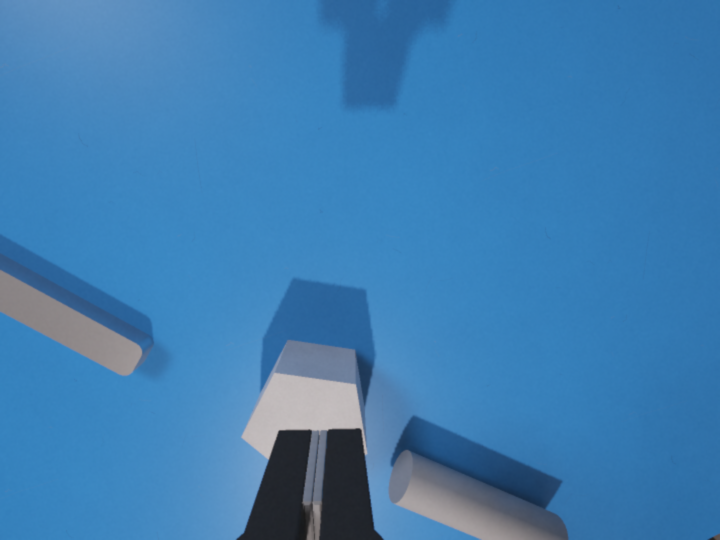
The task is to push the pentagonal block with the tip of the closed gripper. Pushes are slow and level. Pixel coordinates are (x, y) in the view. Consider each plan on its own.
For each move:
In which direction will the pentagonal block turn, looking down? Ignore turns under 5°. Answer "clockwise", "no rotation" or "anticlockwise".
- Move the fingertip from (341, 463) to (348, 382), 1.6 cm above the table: anticlockwise
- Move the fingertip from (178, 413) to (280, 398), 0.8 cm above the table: no rotation
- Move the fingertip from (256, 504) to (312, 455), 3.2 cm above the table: anticlockwise
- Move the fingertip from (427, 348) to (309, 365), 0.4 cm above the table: anticlockwise
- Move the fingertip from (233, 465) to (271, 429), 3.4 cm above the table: clockwise
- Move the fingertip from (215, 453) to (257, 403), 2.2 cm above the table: clockwise
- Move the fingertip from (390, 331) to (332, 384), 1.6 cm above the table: no rotation
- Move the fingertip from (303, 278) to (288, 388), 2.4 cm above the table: anticlockwise
